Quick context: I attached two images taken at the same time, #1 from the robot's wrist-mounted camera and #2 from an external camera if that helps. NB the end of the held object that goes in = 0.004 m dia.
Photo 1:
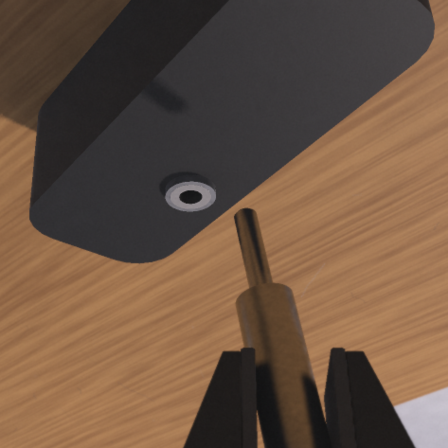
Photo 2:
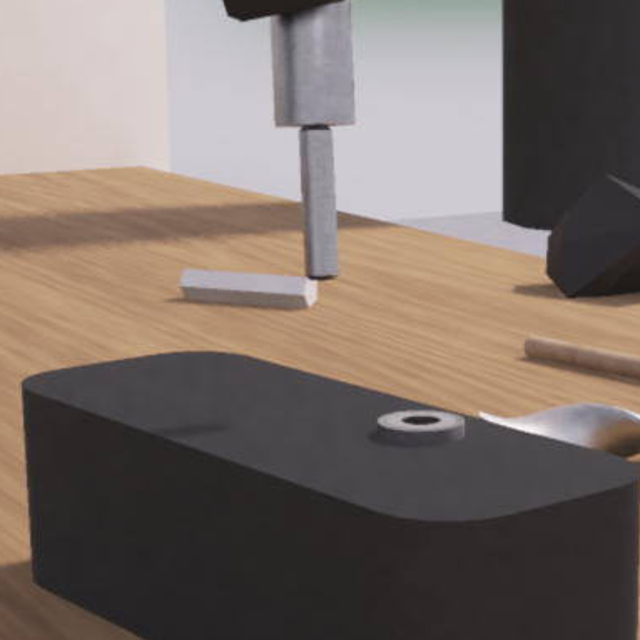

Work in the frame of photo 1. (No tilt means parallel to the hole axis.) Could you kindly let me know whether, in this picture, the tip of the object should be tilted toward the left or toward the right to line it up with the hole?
The tip should be tilted toward the right.

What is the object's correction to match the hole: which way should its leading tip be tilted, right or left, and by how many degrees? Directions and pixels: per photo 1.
Right, 7 degrees

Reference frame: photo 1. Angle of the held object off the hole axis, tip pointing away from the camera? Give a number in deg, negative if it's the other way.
3

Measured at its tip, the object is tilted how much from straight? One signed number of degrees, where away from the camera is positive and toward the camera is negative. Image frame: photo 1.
+3°

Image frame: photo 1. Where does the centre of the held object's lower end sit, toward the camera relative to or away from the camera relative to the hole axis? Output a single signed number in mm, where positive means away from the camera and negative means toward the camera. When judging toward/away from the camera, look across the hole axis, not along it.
-13.7

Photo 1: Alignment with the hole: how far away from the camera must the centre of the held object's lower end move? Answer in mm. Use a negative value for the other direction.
13.7
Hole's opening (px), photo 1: x=190, y=196
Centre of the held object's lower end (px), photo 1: x=244, y=213
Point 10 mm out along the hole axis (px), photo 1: x=192, y=239
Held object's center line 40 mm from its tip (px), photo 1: x=292, y=425
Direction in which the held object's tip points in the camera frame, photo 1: [-0.16, -0.80, 0.58]
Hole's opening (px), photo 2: x=421, y=420
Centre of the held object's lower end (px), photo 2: x=322, y=280
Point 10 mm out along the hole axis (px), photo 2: x=420, y=333
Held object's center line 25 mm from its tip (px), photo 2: x=312, y=64
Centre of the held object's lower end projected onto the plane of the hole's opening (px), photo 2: x=324, y=396
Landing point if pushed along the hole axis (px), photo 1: x=240, y=149

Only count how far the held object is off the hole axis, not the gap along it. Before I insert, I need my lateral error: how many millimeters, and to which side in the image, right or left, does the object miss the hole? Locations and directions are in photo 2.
11.2 mm, left
